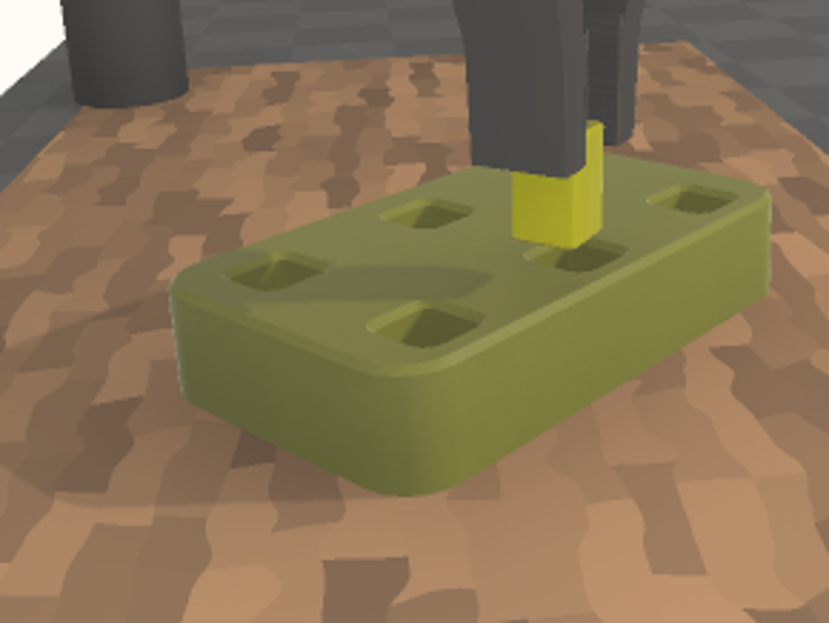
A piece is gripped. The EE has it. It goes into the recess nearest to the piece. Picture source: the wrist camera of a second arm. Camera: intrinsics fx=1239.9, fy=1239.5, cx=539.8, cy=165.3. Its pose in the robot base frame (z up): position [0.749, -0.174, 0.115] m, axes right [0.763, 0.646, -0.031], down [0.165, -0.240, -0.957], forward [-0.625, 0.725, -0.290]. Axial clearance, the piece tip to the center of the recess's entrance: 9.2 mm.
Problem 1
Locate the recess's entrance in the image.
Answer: [575, 252]

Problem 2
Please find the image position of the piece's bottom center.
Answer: [556, 234]

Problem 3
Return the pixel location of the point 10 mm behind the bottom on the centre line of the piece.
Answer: [557, 185]

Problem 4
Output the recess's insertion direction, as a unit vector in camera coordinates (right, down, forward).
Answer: [0.03, 0.96, 0.29]

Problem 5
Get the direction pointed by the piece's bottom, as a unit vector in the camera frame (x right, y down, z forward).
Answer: [-0.01, 0.96, 0.29]

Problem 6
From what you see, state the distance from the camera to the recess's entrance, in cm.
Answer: 25.4 cm

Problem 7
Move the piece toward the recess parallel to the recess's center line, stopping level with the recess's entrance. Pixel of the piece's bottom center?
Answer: [558, 279]

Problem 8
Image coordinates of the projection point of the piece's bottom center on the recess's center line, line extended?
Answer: [574, 210]

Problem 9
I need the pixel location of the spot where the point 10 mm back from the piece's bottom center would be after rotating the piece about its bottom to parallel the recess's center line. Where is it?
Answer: [555, 185]

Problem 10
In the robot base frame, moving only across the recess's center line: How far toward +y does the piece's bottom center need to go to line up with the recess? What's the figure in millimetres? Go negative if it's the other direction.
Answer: 13.4

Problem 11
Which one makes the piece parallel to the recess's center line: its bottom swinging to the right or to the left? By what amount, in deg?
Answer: Right, 2°

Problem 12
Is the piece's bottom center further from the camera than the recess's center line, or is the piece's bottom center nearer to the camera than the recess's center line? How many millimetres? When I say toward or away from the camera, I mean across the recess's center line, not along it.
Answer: Nearer, 14.4 mm

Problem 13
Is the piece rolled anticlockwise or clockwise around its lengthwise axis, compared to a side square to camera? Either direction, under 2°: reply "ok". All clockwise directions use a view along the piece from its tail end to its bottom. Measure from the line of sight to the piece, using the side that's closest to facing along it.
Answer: Clockwise

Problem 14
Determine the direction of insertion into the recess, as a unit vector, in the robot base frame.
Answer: [0.00, 0.00, -1.00]

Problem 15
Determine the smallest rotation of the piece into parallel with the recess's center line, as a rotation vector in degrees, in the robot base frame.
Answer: [1, -2, 0]

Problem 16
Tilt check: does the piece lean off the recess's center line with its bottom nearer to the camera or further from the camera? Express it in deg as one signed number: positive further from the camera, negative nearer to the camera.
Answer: 0

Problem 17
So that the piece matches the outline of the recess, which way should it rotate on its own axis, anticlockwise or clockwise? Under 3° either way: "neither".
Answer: Clockwise
